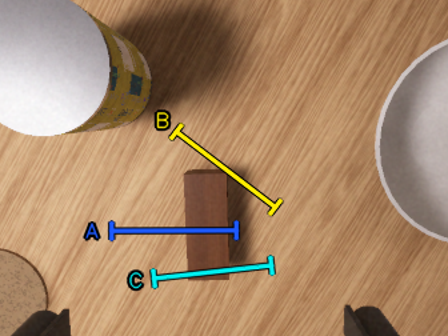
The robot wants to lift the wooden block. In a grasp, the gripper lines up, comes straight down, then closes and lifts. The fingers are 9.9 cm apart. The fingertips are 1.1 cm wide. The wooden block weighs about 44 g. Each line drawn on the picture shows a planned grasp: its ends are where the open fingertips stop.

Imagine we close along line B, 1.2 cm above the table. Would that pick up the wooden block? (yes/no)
no
